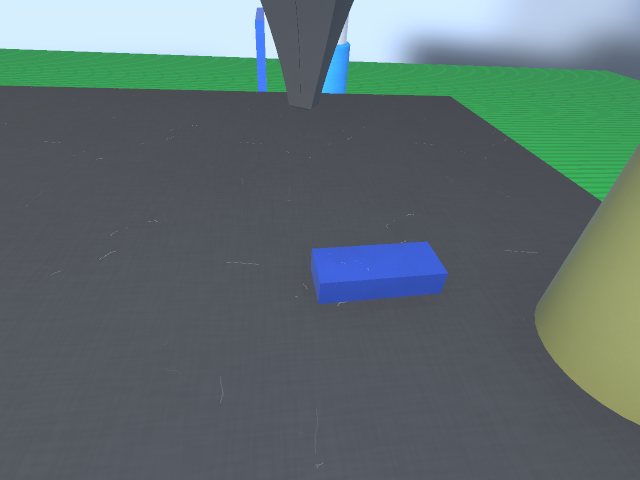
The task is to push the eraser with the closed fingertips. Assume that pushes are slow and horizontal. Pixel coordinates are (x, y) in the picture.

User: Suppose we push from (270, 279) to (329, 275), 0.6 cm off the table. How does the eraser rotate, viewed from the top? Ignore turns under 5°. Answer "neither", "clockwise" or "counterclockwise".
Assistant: neither
